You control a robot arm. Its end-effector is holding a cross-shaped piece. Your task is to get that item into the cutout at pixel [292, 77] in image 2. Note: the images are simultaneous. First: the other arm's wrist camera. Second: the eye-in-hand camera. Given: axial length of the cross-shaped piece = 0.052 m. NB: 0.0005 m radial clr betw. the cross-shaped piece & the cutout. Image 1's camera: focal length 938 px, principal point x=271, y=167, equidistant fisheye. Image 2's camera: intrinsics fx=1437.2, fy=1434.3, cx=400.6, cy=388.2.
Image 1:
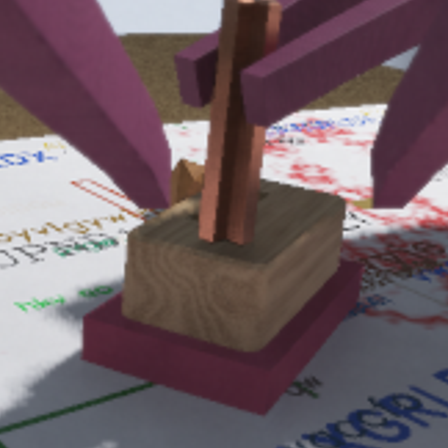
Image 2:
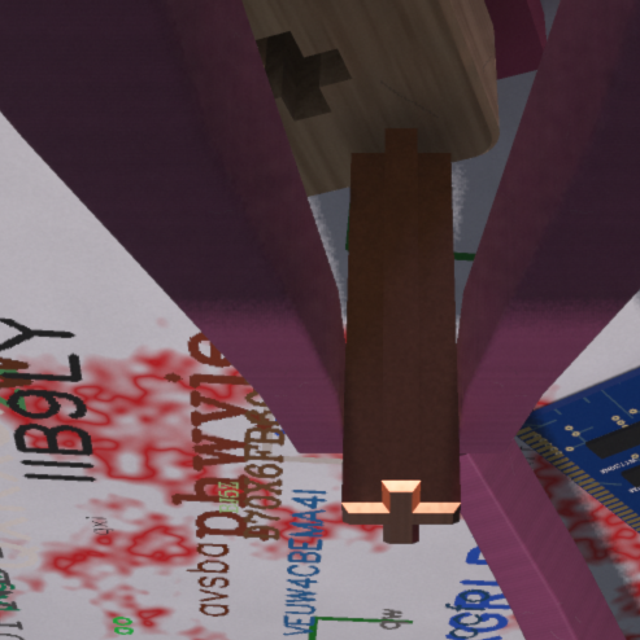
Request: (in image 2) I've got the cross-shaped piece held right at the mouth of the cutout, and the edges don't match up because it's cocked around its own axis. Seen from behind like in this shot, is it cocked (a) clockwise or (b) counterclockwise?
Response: a
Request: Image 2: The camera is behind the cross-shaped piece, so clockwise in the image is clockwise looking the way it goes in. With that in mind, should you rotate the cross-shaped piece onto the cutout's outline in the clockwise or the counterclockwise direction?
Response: Rotate it in the counterclockwise direction.
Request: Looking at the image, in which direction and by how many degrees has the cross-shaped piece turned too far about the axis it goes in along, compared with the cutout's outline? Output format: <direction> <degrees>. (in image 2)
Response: clockwise 19
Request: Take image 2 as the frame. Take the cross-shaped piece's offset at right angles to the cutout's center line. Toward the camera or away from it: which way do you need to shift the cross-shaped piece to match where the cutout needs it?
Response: Toward
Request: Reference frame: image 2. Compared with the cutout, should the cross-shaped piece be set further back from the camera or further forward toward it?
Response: Further forward
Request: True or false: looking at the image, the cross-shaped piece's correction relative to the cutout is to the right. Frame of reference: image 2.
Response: False
